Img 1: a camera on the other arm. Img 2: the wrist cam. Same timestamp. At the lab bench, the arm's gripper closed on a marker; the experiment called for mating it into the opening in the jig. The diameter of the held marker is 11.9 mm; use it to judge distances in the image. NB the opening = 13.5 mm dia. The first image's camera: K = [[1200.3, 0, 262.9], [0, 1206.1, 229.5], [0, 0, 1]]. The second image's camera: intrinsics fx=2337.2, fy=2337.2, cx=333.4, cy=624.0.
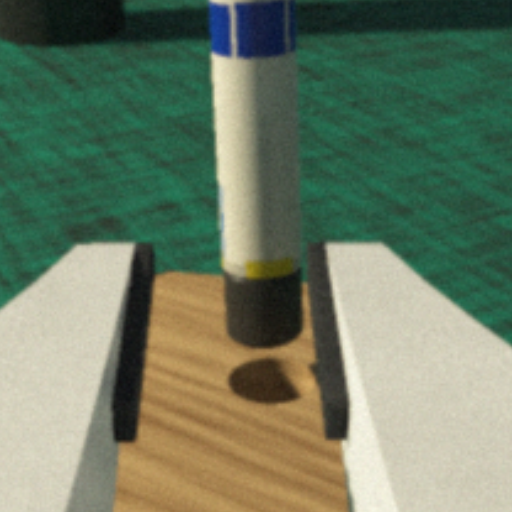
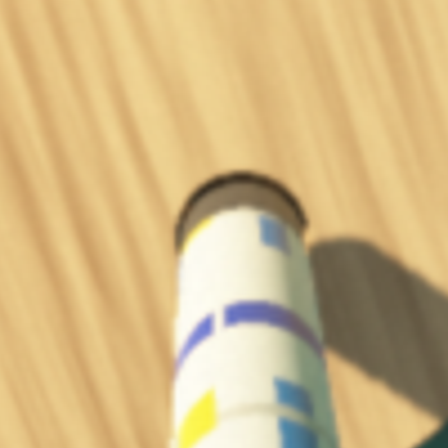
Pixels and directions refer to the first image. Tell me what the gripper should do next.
Tilt the marker's rear end 4 deg toward the viewer, pivoting on its leading end. Move the marker 0.9 mm to the right and 1.4 mm toward the viewer. Then guide it straight in.
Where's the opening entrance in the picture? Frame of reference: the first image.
(271, 380)
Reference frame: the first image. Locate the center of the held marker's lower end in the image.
(265, 334)
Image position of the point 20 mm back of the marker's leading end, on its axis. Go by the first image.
(260, 210)
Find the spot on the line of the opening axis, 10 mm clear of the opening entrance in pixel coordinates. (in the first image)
(271, 322)
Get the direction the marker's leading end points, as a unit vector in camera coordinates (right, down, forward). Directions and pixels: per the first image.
[0.03, 0.94, 0.34]
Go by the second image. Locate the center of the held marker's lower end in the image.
(242, 243)
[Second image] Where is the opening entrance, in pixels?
(242, 237)
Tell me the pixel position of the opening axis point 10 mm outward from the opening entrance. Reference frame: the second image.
(241, 269)
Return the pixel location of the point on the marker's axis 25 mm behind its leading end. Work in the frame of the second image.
(247, 311)
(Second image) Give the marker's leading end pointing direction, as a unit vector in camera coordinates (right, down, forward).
[-0.05, -0.38, 0.92]
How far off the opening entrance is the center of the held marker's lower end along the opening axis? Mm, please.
7.2 mm
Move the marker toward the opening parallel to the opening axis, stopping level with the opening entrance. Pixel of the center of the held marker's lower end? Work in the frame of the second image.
(243, 220)
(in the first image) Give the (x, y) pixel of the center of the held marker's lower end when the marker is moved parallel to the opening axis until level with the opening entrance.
(265, 375)
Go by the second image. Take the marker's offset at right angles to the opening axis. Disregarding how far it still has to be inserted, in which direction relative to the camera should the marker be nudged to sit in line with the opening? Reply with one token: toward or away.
away
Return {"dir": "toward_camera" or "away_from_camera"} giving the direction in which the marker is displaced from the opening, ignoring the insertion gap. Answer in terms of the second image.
{"dir": "toward_camera"}
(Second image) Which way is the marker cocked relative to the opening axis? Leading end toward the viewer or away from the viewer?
Away
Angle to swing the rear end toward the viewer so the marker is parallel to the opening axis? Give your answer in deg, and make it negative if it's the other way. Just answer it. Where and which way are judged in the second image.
-4
